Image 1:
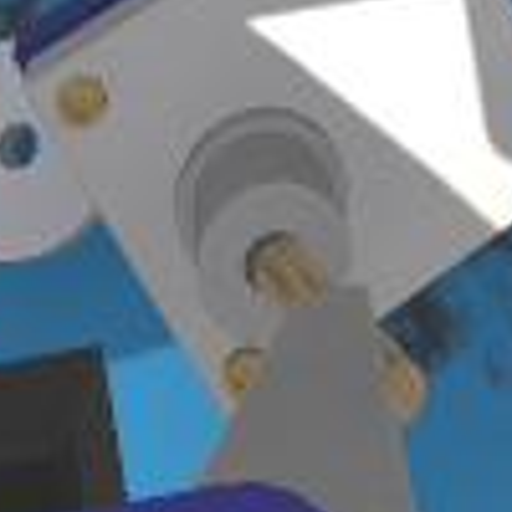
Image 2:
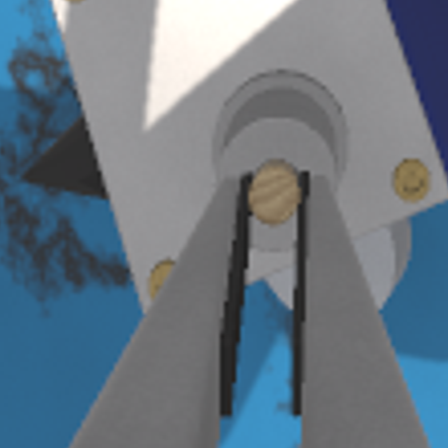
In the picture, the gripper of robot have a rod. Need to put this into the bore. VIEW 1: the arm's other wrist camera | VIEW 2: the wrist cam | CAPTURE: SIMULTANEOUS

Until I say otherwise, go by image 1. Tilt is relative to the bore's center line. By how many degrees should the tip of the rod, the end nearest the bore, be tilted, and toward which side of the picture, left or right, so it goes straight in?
16° to the right
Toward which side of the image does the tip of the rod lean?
Left
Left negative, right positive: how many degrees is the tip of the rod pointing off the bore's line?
-16°
